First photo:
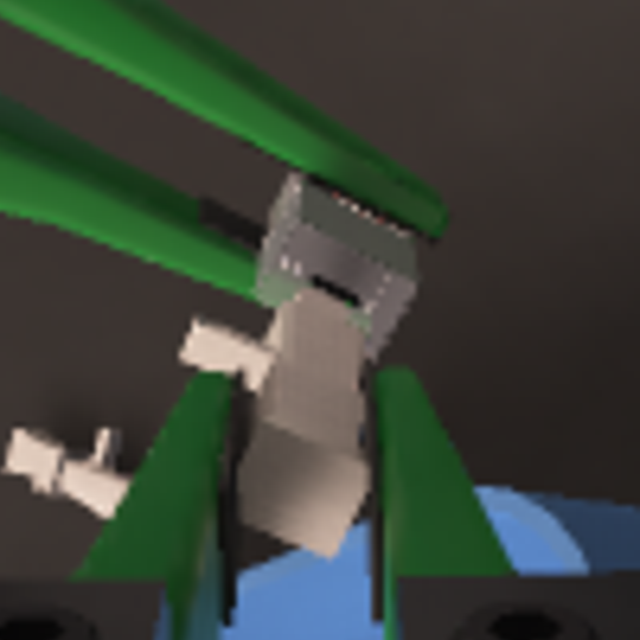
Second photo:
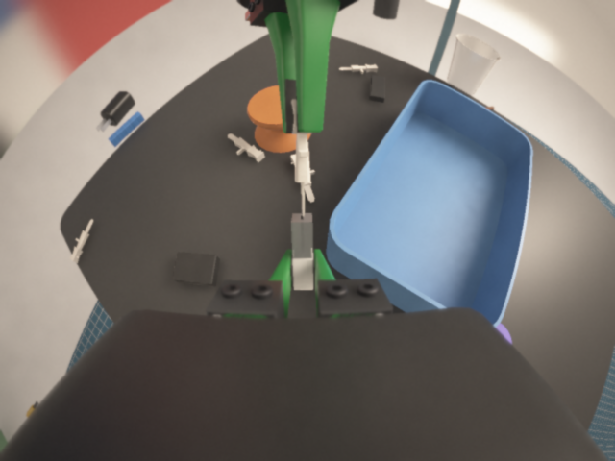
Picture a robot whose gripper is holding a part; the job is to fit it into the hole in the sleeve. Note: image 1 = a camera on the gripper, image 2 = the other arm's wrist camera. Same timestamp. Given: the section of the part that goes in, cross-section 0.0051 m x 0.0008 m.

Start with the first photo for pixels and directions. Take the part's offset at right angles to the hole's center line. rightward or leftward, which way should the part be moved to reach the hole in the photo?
rightward

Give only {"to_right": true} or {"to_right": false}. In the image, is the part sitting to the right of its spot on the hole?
{"to_right": false}

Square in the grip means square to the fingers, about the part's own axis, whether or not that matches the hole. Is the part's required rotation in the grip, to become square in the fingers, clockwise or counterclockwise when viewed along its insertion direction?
Counterclockwise

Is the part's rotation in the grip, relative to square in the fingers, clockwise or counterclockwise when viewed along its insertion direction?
Clockwise
